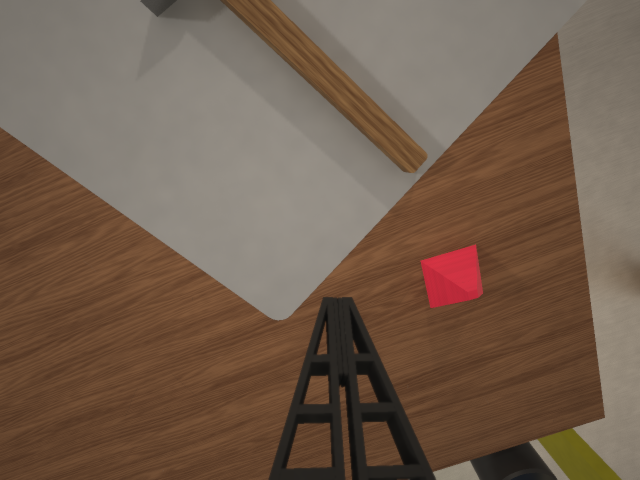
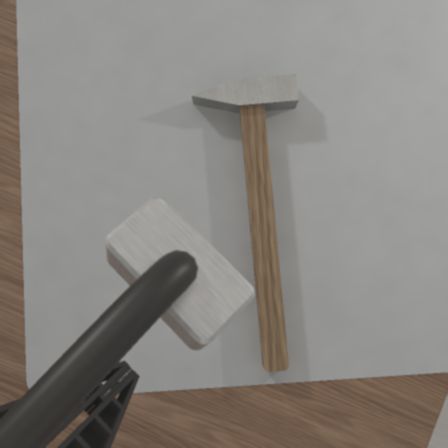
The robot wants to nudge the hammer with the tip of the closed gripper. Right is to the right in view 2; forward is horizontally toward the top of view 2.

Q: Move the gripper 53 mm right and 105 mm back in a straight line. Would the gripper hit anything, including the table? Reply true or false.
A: false
